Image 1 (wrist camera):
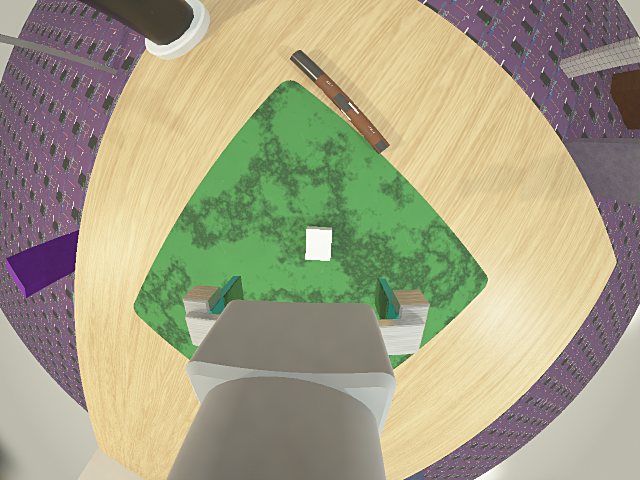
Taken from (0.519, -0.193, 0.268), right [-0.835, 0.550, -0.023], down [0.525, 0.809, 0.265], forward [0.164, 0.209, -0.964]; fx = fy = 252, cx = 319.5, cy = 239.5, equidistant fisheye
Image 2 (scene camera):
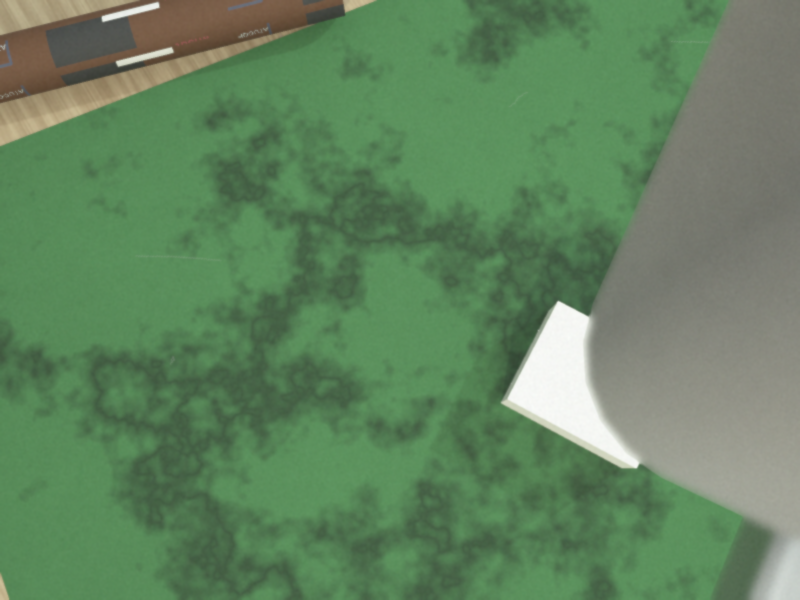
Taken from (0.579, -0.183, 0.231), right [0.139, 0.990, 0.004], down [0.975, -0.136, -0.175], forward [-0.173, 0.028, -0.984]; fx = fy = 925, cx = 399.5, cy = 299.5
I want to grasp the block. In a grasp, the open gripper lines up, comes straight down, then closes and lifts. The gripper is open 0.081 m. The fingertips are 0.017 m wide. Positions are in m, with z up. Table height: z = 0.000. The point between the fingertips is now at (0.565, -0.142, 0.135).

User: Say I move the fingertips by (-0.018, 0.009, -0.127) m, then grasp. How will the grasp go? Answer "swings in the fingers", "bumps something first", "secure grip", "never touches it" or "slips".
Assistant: secure grip

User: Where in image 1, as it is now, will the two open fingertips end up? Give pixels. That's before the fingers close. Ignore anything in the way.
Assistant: (296, 234) and (372, 235)

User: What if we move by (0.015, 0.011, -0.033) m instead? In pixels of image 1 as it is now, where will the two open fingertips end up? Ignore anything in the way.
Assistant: (250, 289) and (357, 292)

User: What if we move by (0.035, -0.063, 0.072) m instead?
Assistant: (68, 276) and (213, 296)
